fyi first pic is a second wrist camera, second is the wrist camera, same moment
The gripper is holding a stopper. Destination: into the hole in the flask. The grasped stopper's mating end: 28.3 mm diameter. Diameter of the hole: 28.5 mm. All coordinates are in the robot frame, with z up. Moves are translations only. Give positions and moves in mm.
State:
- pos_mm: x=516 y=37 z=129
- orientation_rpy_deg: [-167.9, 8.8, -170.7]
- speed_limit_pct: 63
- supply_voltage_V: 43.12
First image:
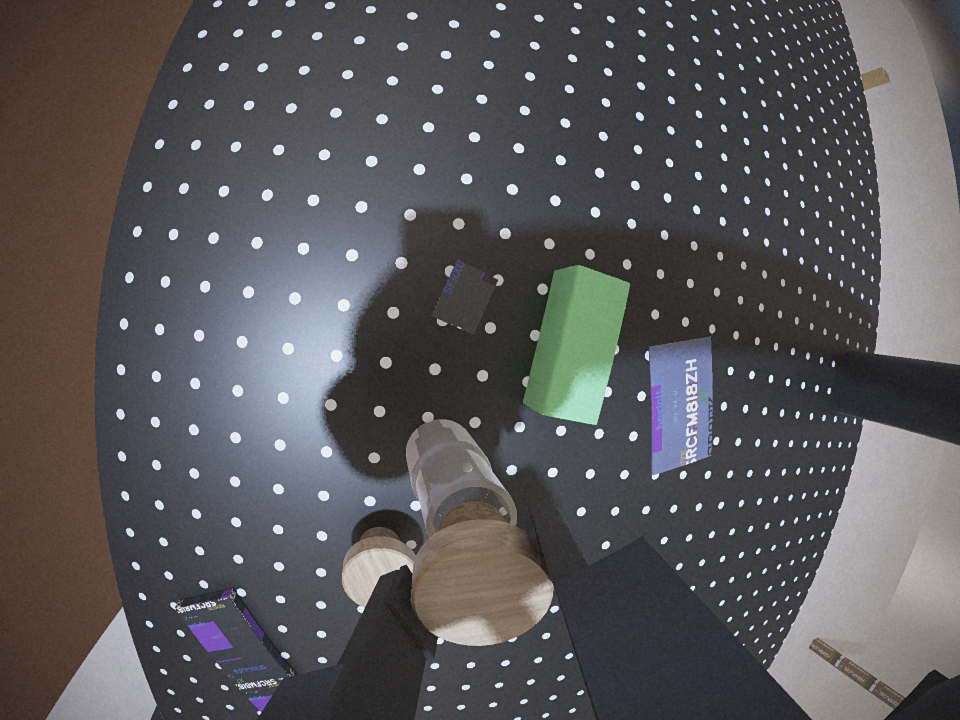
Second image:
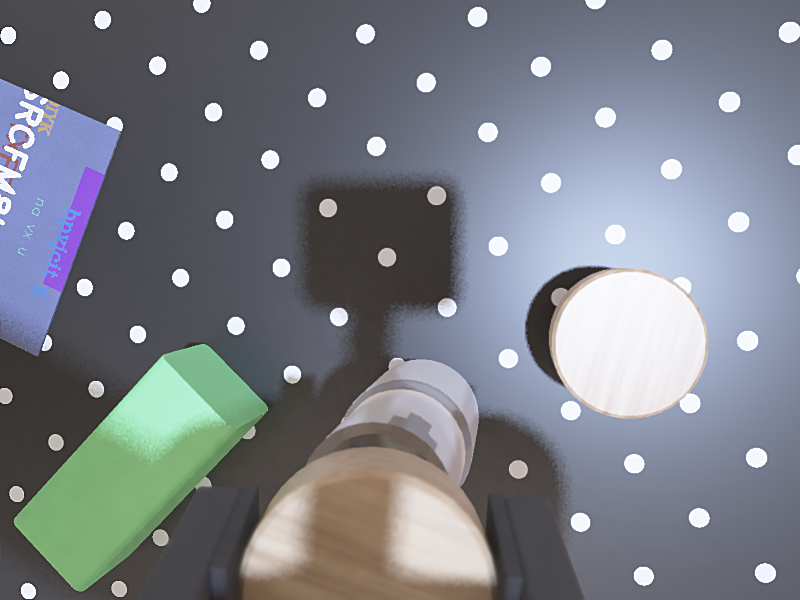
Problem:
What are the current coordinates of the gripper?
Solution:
x=516 y=37 z=129

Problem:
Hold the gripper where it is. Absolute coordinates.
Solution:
x=516 y=37 z=129

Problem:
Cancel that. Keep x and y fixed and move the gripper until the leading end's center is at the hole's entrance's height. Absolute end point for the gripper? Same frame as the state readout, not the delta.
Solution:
x=516 y=37 z=124

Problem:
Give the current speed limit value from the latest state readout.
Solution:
63%
